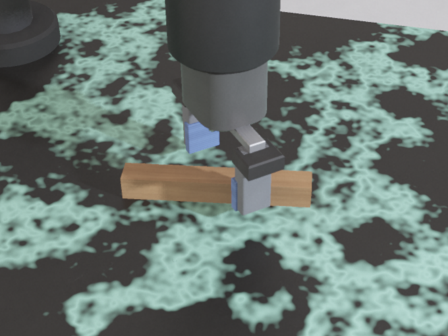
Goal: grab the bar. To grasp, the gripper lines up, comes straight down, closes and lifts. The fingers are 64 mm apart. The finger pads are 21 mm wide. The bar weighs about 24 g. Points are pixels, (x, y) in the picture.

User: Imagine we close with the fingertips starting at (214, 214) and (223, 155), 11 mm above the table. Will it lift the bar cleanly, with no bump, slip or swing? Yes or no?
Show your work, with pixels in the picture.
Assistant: Way in: clear.
The fingers overlap it by 6 mm from their tips.
Width at the pads: 17 mm
Once gripped, the pads press on it head-on.
Weight: about 24 g
Center of mass: (217, 184), 2 mm horizontally from the middle of where it's gripped
The pads can hold that.
Answer: Yes
